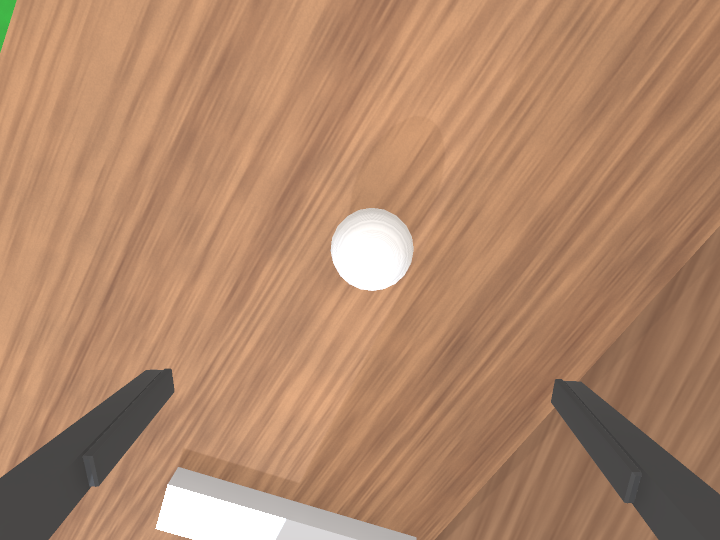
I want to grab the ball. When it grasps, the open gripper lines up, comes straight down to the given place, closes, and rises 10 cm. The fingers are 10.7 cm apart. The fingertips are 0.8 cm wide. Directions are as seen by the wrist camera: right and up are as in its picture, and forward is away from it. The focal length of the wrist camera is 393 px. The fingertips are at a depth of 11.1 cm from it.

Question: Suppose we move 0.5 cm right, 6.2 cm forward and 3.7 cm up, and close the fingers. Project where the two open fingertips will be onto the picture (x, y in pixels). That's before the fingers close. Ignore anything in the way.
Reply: (252, 257) and (495, 263)

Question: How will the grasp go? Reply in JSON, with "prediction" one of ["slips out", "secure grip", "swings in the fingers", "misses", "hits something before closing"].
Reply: {"prediction": "secure grip"}

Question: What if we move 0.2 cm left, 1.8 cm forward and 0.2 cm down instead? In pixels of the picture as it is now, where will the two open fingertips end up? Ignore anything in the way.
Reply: (192, 371) and (518, 380)
